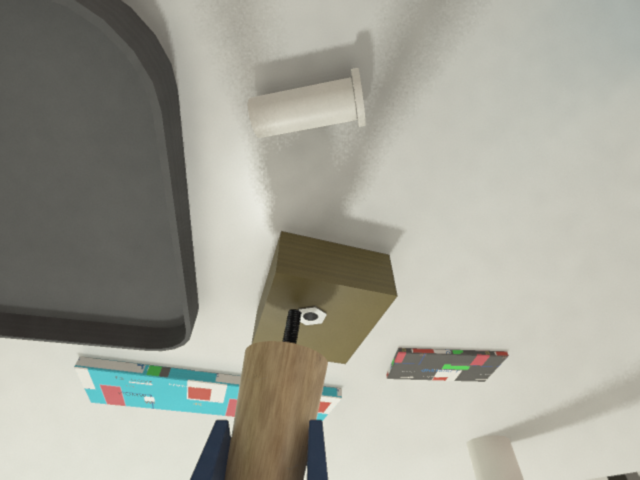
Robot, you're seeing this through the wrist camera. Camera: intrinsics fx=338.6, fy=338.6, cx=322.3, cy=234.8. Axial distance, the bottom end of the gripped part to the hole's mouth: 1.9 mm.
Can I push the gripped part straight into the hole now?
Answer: Not yet. Swing the gripped part's rear end 6° right and 6° to the near side, pivoting on its leading end. Shift the gripped part 6.8 mm right and 5.9 mm to the far side. Then slide it straight in.

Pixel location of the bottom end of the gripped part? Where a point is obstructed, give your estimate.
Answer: [295, 312]

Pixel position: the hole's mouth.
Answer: [310, 316]

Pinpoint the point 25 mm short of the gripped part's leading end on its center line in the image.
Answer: [284, 372]

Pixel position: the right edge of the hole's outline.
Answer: [318, 316]

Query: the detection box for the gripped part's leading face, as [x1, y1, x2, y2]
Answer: [288, 308, 301, 315]

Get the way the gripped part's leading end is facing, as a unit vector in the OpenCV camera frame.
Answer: [0.11, -0.75, 0.65]

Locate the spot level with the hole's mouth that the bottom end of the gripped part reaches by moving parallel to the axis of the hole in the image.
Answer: [295, 308]
